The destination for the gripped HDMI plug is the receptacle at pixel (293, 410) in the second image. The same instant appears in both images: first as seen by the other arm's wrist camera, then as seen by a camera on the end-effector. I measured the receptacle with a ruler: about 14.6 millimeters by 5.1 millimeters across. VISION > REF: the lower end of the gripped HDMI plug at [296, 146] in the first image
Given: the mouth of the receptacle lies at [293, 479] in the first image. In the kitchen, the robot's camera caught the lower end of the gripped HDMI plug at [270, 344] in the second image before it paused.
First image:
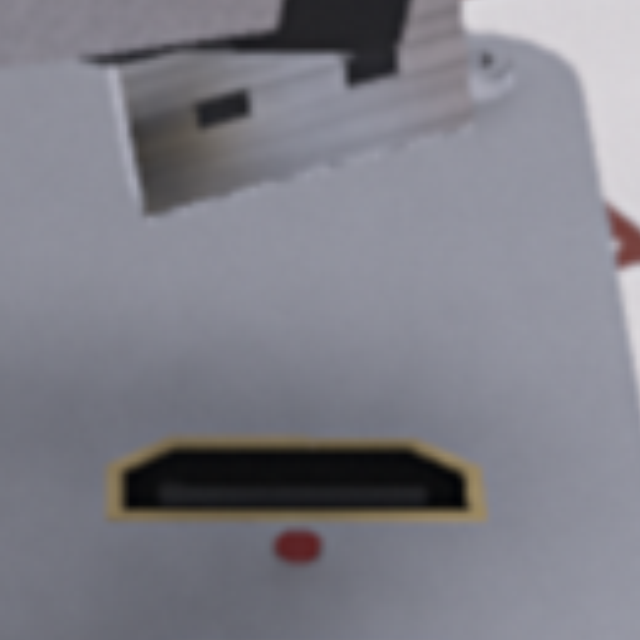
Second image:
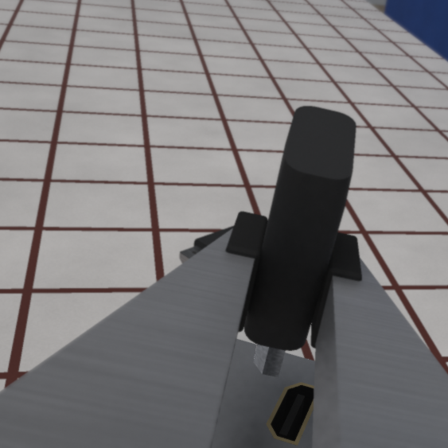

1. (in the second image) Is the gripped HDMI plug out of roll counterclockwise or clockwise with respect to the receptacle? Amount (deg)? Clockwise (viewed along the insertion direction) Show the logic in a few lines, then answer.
Across its tip, its midline runs from [257, 341] to [282, 347]
Matched to the receptacle, that would run from [258, 339] to [282, 349]
So it's rolled about 13° counterclockwise
=> counterclockwise, 13 deg
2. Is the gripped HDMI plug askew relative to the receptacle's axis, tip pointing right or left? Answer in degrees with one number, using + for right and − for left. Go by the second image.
-5
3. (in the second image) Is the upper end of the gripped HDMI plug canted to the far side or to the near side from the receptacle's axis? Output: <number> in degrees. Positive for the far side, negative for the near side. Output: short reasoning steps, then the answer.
If it were straight, the gripped HDMI plug would be seen about 55° from end-on
It's seen about 44° from end-on
Its upper end leans 55 - 44 = 11° to the near side, so its tip points to the far side
=> -11
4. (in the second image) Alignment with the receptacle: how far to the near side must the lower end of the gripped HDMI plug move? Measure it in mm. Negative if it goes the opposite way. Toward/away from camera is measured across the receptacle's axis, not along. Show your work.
The second image: tip at [270, 344], receptacle at [293, 410]
The first image: tip at [296, 146], receptacle at [293, 479]
Let g be the gap along the axis, d the offset away from the second image's camera, and s the offset to the right in the second image
s ≈ -5.6 mm
In the second image it looks 10.0 mm out along the axis: 0.77 g + 0.64 d + 0.02 s = 10.0
In the first image it looks -0.5 mm across the axis (right is positive): 0.96 d + 0.27 s = -0.5
Solving: g = 12.3 mm, d = 1.1 mm
=> 1.1
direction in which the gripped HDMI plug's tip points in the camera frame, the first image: [0.17, 0.63, 0.76]
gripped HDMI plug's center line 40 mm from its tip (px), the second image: [319, 152]
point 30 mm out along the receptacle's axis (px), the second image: [316, 262]
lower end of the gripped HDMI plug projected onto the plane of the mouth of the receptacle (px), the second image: [262, 401]
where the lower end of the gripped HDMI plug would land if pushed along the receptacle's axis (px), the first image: [284, 406]
